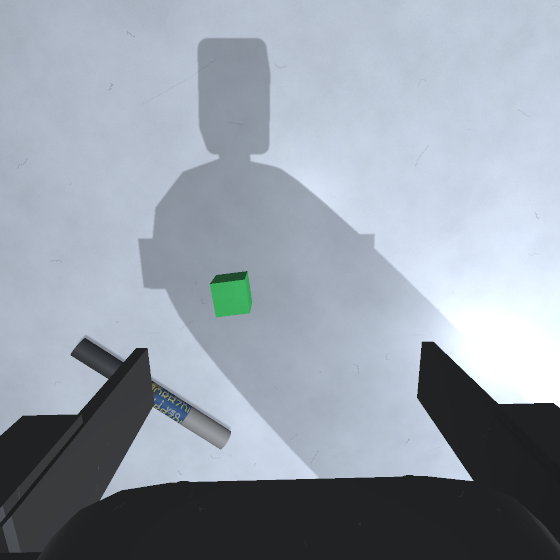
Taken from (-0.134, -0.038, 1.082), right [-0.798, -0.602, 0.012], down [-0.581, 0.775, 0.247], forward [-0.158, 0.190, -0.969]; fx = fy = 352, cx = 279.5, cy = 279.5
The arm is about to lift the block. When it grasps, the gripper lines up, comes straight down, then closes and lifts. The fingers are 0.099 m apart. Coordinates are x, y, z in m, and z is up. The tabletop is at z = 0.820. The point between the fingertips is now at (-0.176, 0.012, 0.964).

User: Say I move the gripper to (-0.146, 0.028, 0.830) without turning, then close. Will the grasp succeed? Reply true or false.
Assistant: true

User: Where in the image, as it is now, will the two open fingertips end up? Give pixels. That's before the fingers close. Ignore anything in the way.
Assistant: (167, 276) and (302, 273)

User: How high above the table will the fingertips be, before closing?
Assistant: 0.010 m
